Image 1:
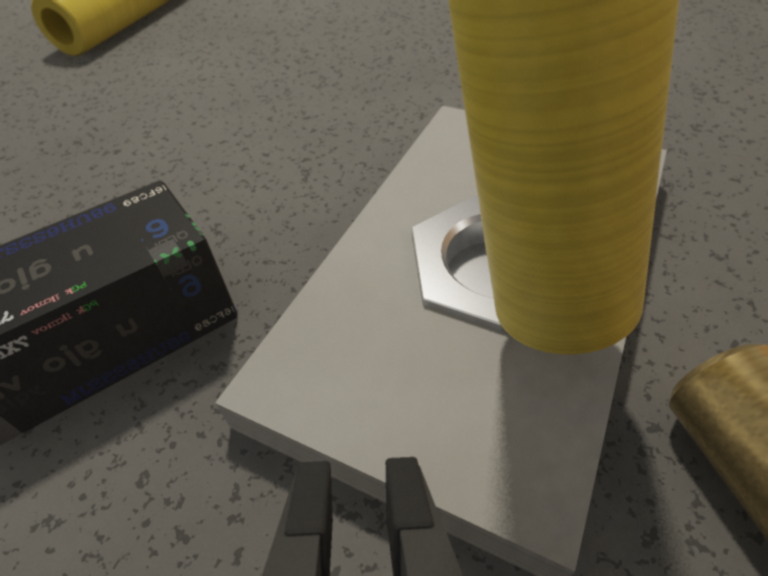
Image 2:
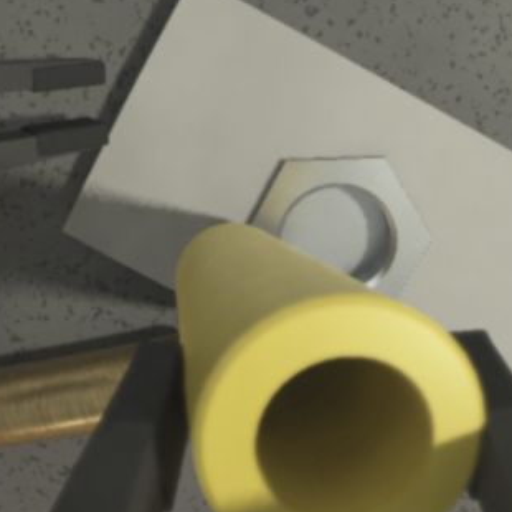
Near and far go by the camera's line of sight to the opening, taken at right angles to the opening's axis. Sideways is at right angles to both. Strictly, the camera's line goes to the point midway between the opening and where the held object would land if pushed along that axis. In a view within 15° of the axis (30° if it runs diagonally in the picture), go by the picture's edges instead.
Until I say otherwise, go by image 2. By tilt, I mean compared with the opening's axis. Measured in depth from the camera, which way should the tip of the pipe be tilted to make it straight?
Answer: Toward the camera
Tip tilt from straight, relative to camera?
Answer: 10° away from the camera.
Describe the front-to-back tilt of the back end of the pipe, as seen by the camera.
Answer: Leaning toward the camera
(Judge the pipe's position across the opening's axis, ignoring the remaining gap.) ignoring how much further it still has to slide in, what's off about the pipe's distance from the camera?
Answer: it's too far
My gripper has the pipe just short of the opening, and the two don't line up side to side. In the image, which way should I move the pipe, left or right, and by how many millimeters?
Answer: Right, 30 mm
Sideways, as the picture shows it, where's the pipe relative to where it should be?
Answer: Too far left
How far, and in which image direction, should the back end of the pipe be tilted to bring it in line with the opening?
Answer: 8° to the left
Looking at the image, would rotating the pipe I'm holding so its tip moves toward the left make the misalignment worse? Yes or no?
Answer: Yes
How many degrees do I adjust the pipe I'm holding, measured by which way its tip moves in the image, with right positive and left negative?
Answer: 8°
